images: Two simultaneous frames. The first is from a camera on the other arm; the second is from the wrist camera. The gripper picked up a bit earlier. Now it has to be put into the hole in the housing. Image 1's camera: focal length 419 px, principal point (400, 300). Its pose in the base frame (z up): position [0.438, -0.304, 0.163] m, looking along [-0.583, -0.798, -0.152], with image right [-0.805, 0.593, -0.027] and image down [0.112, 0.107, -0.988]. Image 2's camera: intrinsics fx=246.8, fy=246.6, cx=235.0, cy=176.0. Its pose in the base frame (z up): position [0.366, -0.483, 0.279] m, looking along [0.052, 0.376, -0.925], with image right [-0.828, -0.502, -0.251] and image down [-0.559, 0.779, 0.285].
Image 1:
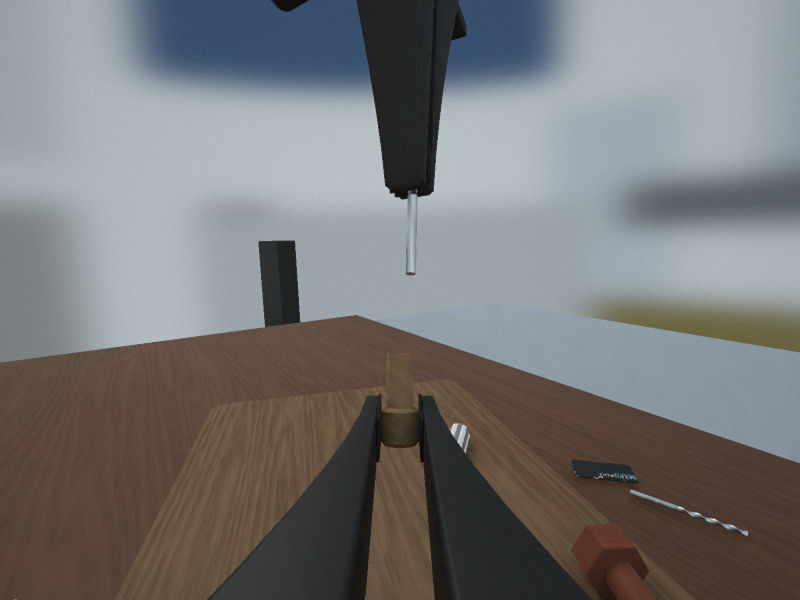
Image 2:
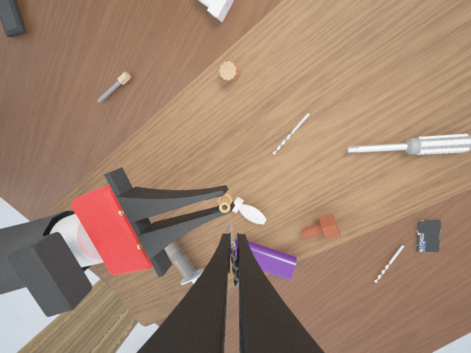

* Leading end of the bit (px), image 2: (228, 224)
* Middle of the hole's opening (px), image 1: (400, 353)
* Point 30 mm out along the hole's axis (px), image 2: (224, 225)
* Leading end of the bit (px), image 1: (410, 274)
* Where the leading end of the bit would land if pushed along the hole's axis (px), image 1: (410, 353)
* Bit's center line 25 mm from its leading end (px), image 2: (232, 244)
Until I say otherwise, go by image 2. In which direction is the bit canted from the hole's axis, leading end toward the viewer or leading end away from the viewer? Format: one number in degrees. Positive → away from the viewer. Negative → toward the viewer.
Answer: 0
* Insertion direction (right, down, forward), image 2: [-0.04, -0.21, 0.98]
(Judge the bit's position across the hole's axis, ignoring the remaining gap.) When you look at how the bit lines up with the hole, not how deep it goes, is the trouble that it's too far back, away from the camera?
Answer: Yes
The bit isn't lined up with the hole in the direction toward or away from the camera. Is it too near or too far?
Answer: Too far
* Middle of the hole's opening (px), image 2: (224, 207)
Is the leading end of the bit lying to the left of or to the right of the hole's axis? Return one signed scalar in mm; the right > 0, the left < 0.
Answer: 2.7
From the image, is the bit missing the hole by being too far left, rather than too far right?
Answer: No
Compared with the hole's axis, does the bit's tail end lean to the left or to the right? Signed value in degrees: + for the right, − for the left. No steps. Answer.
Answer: 3
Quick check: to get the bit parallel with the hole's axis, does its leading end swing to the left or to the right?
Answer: Right
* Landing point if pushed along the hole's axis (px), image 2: (228, 210)
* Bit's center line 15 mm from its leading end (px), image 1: (411, 227)
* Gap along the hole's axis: 23.4 mm
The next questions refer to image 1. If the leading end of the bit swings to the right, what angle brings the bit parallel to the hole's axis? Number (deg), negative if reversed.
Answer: 1
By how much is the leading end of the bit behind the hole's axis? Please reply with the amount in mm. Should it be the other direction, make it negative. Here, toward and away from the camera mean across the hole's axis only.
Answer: 1.6
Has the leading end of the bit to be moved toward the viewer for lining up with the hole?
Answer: Yes
